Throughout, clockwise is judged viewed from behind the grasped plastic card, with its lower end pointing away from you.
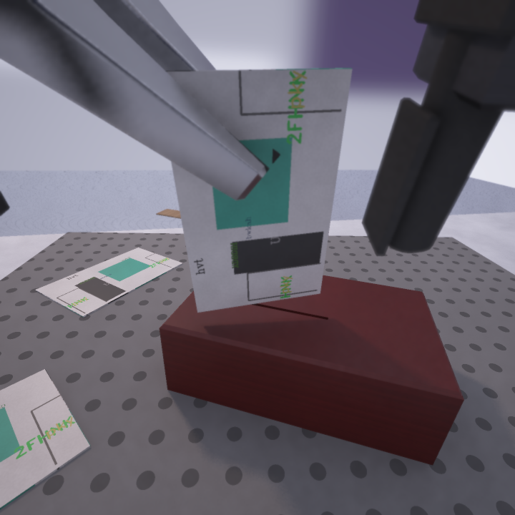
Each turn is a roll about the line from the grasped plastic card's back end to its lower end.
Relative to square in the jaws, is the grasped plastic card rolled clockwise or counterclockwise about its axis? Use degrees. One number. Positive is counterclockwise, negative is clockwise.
+28
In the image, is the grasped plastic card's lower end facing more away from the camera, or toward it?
away
